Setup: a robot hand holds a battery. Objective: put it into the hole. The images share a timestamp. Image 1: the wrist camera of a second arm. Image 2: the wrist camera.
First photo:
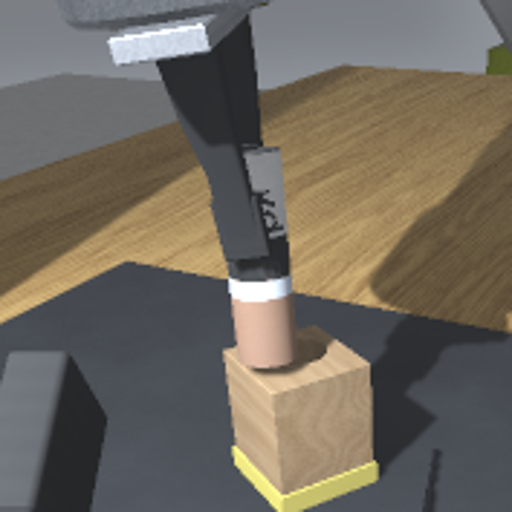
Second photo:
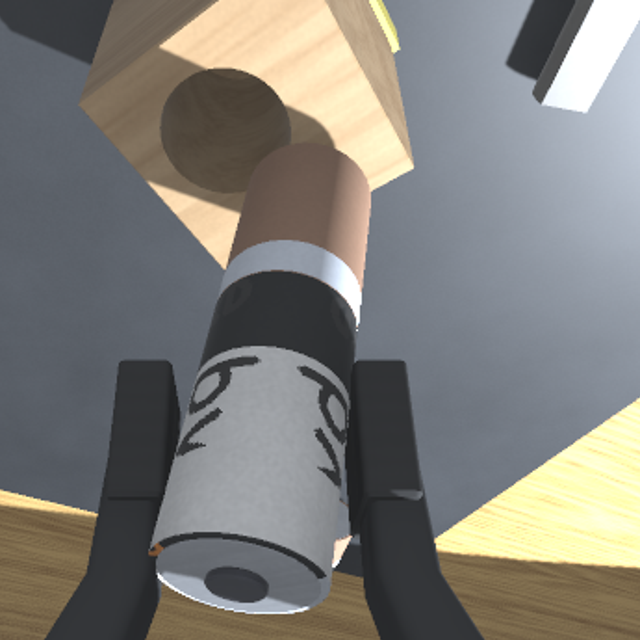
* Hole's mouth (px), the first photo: [298, 351]
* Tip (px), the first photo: [268, 358]
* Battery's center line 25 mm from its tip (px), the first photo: [261, 289]
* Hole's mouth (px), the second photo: [225, 135]
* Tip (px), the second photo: [308, 198]
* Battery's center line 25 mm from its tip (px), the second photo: [289, 302]
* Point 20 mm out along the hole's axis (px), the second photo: [218, 209]
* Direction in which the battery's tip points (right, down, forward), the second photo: [0.16, -0.82, 0.56]
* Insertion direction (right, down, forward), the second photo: [0.03, -0.81, 0.59]
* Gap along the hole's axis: 4.4 mm
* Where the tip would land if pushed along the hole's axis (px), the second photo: [308, 183]
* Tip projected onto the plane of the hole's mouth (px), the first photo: [269, 369]

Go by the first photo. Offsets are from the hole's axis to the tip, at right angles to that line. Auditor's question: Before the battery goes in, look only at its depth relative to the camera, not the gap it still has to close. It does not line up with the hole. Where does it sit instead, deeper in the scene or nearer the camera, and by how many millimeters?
Nearer the camera, 12.6 mm

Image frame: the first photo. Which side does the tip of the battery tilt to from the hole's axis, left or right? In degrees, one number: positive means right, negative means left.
0

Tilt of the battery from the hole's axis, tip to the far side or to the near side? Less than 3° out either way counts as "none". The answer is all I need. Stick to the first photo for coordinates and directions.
Near side

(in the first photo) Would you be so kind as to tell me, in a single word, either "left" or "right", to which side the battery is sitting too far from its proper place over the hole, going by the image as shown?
left
